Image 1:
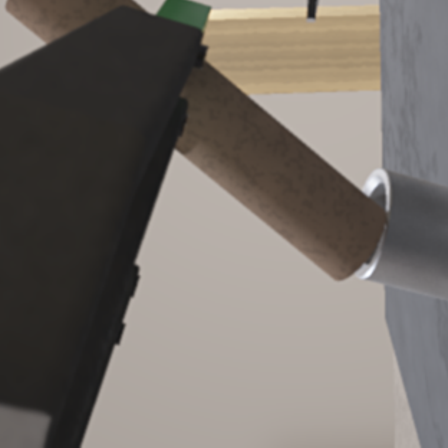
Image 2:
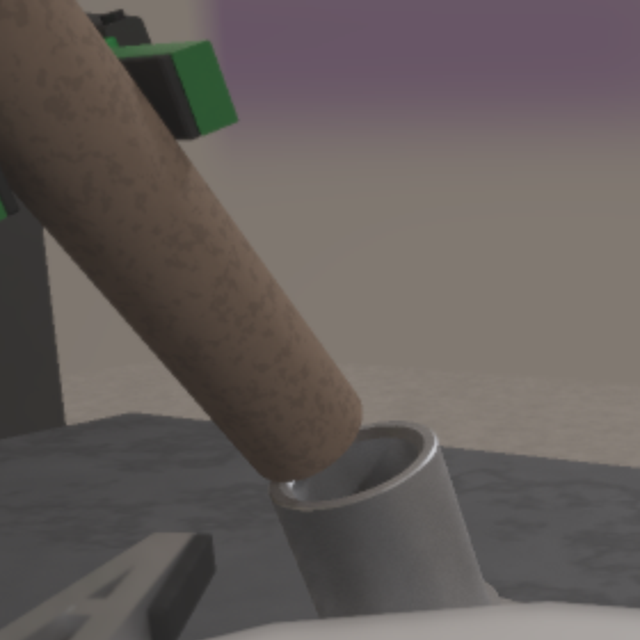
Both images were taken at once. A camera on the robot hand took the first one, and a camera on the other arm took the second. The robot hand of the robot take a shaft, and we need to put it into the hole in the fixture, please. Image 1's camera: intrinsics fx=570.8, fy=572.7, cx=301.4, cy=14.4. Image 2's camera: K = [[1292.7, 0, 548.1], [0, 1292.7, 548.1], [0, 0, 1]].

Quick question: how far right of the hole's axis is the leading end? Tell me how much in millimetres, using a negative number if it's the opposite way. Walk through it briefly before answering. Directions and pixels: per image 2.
Leading end at (305, 430), hole at (352, 462)
Gap along the axis ≈ 4.9 mm
Pushed straight in, it lands at (314, 453)
Its miss has a component of 32.6 px left
Scale that way ≈ 5.36 px/mm
Offset = 32.6 / 5.36 = 6.1 mm
Final answer: -6.1
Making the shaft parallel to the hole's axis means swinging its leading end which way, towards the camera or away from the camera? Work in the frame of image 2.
Towards
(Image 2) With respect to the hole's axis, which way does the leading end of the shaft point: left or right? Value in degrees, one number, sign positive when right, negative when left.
13
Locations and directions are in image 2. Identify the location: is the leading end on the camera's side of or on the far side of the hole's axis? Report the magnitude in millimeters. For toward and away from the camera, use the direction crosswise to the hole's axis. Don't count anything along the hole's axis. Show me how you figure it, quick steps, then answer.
Image 2: leading end at (305, 430), hole at (352, 462)
Image 1: leading end at (358, 243), hole at (368, 221)
Let g be the gap along the axis, d the offset away from image 2's camera, and s the offset to the right in image 2
s ≈ -6.1 mm
In image 2 it looks 8.4 mm out along the axis: 0.92 g + 0.4 d + 0.01 s = 8.4
In image 1 it looks 6.5 mm across the axis (down is positive): 0.92 d + 0.4 s = 6.5
Solving: g = 5.0 mm, d = 9.7 mm
Final answer: Far side, 9.7 mm
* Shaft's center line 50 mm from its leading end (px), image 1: (224, 132)
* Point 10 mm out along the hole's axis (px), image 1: (338, 213)
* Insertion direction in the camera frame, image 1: [0.95, 0.29, 0.12]
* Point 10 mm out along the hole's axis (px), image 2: (334, 414)
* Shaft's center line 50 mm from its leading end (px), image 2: (154, 238)
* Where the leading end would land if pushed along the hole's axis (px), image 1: (374, 247)
